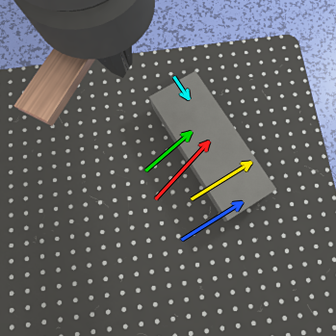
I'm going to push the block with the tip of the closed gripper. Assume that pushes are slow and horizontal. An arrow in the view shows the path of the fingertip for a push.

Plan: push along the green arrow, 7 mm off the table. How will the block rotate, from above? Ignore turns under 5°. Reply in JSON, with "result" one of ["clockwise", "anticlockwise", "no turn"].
{"result": "clockwise"}
